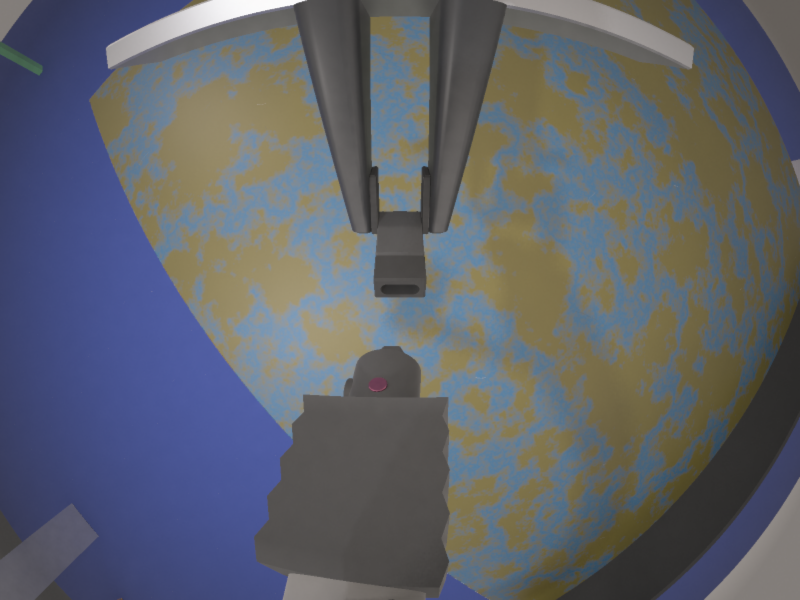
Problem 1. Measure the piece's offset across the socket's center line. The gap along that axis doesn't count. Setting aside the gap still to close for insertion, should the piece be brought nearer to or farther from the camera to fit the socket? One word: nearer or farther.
nearer
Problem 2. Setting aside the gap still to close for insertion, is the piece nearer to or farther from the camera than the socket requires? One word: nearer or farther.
farther
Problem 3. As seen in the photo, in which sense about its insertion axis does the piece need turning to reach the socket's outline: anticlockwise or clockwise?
clockwise
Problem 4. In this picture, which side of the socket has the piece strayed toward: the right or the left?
It has strayed toward the left.
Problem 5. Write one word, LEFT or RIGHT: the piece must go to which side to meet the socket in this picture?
RIGHT
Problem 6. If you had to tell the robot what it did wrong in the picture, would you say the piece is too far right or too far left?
I'd say it's too far left.
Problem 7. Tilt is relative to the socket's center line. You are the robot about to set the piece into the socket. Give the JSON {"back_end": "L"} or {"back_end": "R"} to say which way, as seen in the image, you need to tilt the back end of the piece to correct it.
{"back_end": "R"}
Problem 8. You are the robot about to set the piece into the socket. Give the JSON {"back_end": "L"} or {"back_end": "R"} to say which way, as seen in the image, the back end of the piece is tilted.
{"back_end": "L"}
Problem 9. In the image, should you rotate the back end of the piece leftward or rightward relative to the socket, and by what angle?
Rightward, 5°
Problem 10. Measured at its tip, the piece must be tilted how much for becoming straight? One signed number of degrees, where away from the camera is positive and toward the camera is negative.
-14°
